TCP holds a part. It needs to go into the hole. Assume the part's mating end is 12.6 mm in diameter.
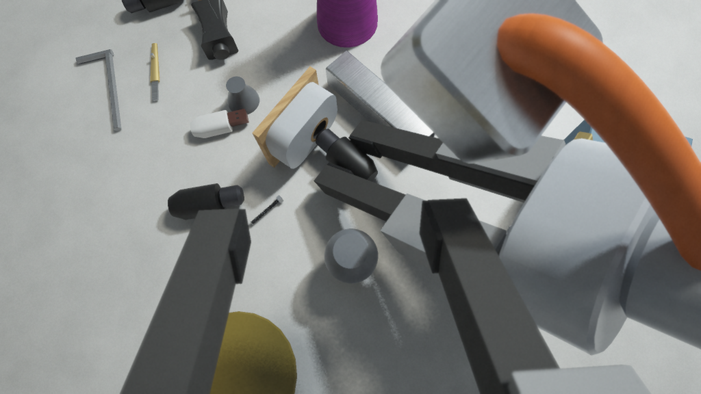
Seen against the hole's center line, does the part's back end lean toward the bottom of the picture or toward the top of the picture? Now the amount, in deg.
7.6° down
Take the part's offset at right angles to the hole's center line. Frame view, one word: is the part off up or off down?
down
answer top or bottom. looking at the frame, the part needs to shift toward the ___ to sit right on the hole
top
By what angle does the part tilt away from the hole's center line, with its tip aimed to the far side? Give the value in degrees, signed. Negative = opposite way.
4.2
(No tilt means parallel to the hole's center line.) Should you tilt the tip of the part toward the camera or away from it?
toward
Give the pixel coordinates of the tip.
x=320, y=134
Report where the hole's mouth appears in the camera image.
x=319, y=129
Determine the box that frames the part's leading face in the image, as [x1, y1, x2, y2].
[315, 129, 325, 140]
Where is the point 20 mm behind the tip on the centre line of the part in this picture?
x=343, y=154
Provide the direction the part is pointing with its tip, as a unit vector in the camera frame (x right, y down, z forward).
[-0.71, -0.65, 0.26]
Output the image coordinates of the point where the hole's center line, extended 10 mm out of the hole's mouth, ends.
x=332, y=138
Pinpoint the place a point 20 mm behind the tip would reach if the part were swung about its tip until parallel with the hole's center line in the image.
x=346, y=151
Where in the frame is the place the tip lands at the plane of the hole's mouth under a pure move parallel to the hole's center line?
x=319, y=134
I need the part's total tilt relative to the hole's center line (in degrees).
8.7
